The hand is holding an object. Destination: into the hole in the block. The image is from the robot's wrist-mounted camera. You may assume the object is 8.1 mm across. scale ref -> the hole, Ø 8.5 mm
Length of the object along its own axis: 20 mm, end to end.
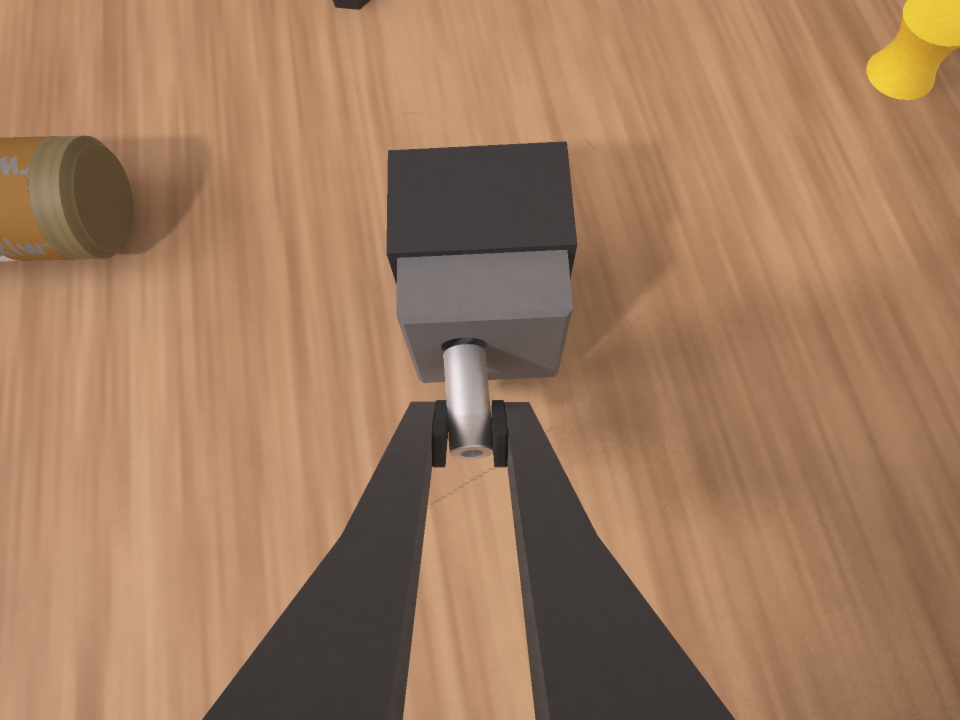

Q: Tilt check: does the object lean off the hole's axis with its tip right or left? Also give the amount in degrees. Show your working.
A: Tip at x=464, y=353
10 mm back along its center line: x=468, y=402
If it were straight, that would be at x=466, y=403
The difference has a component of 2.2 px right
At about 5.37 px/mm, that's 2.2 / 5.37 = 0.4 mm
Its rear end leans asin(0.4 / 10) = 2° that way, so its tip points left
Final answer: 2° left

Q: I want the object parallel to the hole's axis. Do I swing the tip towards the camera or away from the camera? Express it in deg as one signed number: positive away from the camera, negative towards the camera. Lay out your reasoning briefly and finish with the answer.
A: Tip at x=464, y=353
10 mm back along its center line: x=468, y=402
If it were straight, that would be at x=466, y=403
The difference has a component of 1.2 px towards the camera
At about 1.59 px/mm, that's 1.2 / 1.59 = 0.8 mm
Its rear end leans asin(0.8 / 10) = 5° that way, so its tip points away from the camera
Final answer: -5

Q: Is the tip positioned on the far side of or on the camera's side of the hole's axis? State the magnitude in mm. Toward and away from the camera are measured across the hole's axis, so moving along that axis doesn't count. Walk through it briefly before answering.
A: Tip at x=464, y=353, hole at x=464, y=346
Gap along the axis ≈ 1.4 mm
Pushed straight in, it lands at x=464, y=346
Its miss has a component of 0.1 px towards the camera
Scale that way ≈ 1.94 px/mm
Offset = 0.1 / 1.94 = 0.1 mm
Final answer: 0.1 mm to the camera's side

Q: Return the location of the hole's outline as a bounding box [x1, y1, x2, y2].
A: [442, 338, 486, 354]

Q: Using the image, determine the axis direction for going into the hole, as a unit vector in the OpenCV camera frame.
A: [-0.04, -0.93, 0.36]

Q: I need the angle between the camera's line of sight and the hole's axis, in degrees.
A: 68

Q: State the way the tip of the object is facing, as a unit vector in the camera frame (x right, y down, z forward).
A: [-0.08, -0.90, 0.43]

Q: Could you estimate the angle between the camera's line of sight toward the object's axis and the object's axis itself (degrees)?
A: 64

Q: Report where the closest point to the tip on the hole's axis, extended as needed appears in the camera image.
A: x=465, y=353
